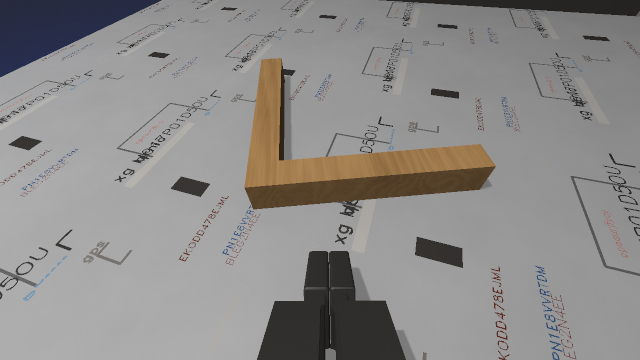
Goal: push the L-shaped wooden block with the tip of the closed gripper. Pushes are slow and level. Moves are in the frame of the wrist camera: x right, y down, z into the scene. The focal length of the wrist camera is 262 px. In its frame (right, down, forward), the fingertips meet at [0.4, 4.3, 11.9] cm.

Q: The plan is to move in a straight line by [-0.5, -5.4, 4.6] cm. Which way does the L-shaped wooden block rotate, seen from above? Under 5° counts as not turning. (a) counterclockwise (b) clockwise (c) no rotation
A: c

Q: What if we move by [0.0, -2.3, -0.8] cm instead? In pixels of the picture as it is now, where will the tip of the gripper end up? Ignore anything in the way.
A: [329, 228]
